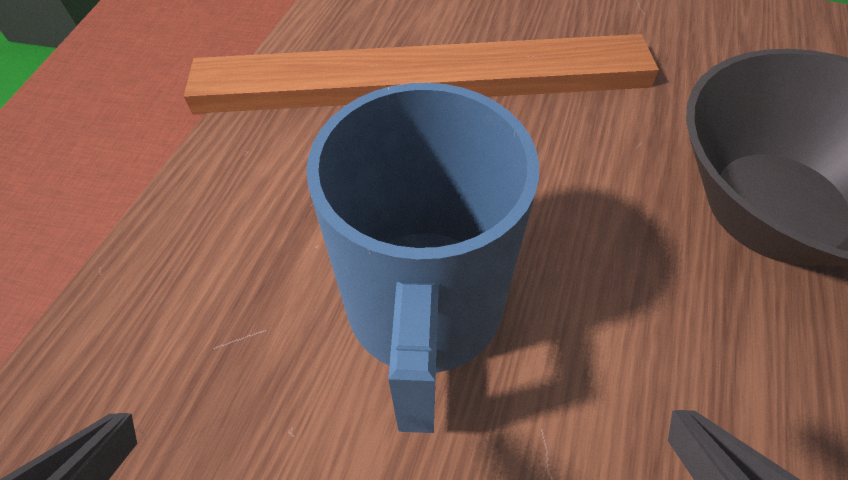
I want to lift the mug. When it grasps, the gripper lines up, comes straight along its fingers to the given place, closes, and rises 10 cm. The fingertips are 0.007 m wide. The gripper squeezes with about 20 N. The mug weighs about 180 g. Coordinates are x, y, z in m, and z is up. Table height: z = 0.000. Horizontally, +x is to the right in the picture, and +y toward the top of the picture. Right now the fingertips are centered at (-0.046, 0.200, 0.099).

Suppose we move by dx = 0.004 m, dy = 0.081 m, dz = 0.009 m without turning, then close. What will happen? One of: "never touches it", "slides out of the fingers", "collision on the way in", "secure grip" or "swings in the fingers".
never touches it

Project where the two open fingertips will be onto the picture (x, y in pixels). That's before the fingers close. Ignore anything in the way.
(226, 107) and (621, 104)

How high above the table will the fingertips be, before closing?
0.108 m
